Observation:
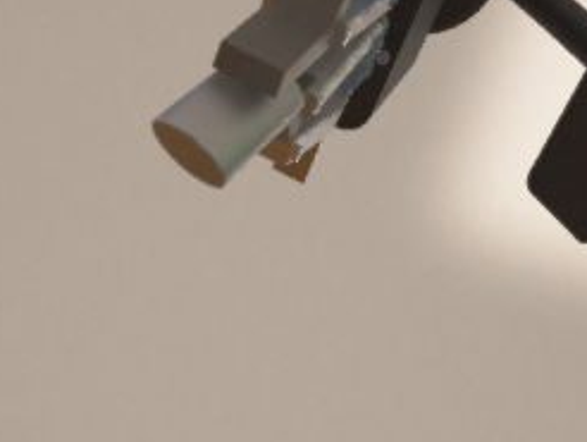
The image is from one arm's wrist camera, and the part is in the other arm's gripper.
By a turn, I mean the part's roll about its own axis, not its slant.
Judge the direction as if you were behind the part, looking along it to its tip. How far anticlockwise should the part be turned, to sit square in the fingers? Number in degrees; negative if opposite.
-18.2
